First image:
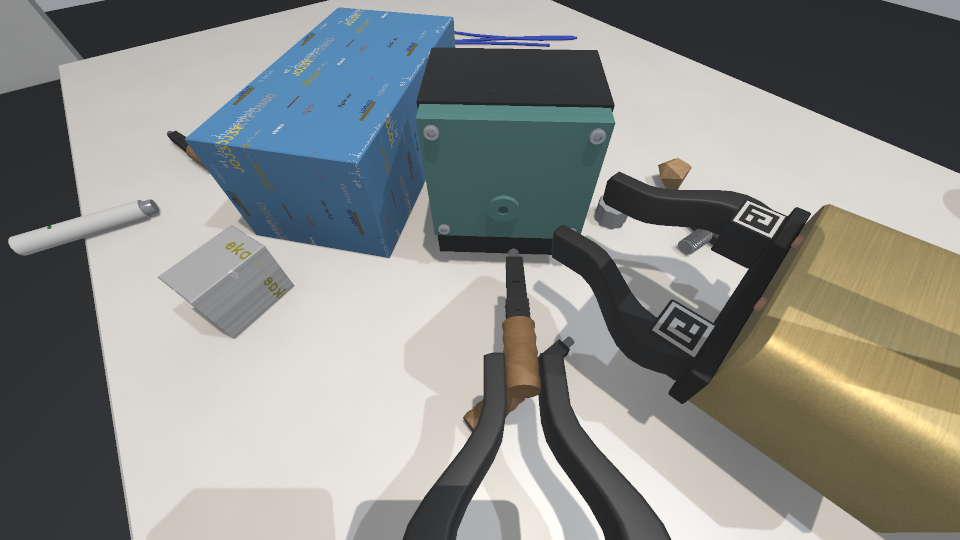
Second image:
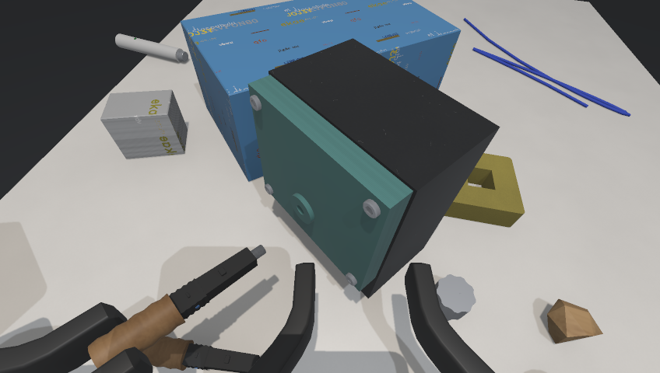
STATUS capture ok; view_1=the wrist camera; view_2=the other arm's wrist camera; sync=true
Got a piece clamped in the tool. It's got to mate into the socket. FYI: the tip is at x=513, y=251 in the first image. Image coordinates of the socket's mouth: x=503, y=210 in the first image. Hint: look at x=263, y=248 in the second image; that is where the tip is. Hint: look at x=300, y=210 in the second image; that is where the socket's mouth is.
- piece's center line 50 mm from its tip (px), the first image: x=520, y=355
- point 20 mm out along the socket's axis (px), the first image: x=502, y=242
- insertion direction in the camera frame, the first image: [0.04, -0.80, 0.60]
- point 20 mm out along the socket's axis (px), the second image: x=262, y=234
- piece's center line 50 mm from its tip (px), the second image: x=140, y=332
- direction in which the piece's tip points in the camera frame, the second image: [0.72, -0.46, 0.52]
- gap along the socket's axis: 23.3 mm
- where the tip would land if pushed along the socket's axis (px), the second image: x=306, y=219
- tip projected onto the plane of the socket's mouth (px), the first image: x=513, y=214

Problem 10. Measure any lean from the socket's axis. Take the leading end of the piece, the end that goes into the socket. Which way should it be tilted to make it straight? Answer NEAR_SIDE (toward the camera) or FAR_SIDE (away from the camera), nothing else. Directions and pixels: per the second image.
NEAR_SIDE

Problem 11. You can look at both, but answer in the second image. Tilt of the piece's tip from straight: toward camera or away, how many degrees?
Away, 5.1°

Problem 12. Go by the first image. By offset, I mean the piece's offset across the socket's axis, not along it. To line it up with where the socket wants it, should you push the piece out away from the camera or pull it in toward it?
Pull in

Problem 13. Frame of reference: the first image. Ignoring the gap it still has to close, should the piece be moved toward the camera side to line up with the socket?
Yes
